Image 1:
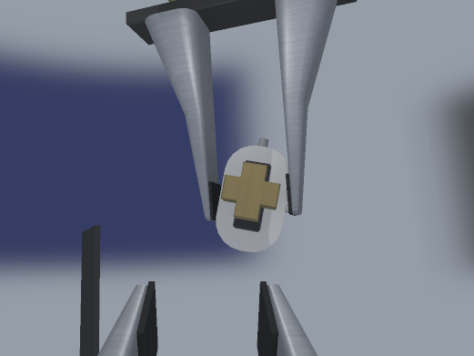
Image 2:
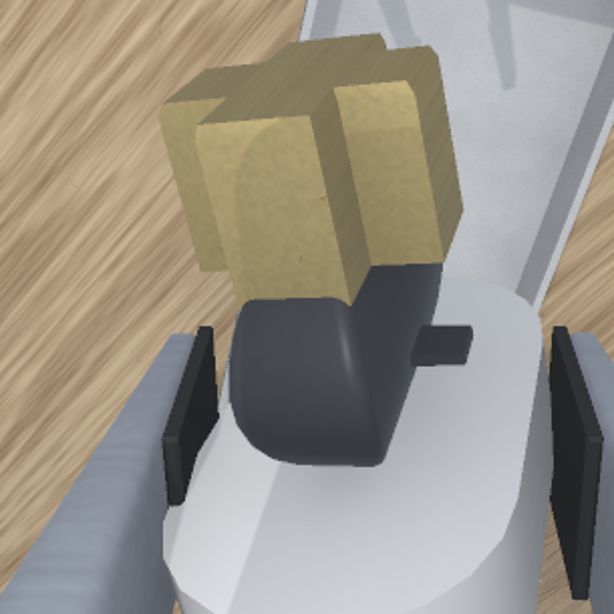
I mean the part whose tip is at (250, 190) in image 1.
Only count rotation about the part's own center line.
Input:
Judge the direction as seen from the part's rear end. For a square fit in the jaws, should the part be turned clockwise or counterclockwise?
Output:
Clockwise
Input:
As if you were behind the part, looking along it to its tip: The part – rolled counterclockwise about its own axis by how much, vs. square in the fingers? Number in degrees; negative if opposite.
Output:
14
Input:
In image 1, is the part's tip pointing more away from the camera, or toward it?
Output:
Toward
